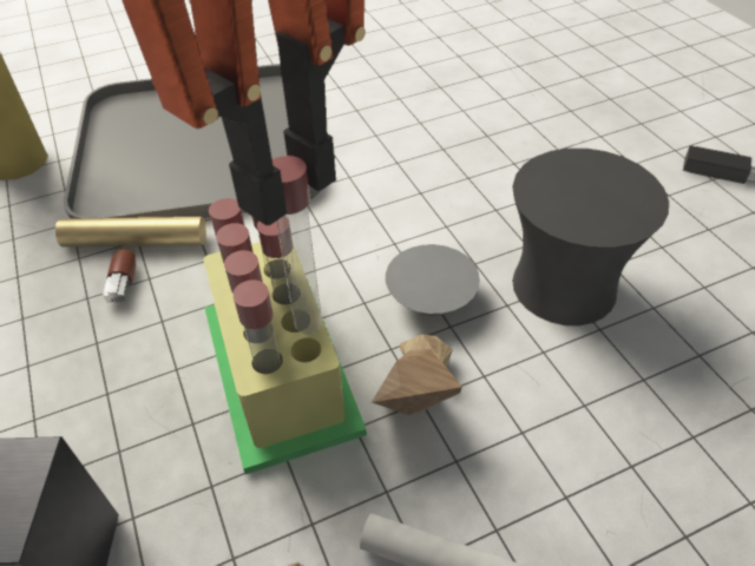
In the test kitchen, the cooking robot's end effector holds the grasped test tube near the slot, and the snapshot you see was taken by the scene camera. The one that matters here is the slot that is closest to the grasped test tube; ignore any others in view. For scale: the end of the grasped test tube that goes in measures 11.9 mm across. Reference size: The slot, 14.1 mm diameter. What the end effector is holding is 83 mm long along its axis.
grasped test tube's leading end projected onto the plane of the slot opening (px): [313, 355]
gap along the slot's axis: 22.5 mm

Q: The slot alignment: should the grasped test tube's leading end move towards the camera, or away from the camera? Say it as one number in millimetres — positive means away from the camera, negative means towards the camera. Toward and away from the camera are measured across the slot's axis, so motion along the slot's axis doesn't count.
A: 3.8
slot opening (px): [306, 349]
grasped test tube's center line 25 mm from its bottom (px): [302, 285]
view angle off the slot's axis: 37 degrees
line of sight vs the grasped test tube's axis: 39 degrees
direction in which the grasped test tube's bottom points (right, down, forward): [0.03, 0.67, 0.74]
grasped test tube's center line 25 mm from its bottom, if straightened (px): [302, 285]
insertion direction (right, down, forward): [0.03, 0.67, 0.74]
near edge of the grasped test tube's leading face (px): [310, 333]
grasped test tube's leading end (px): [308, 324]
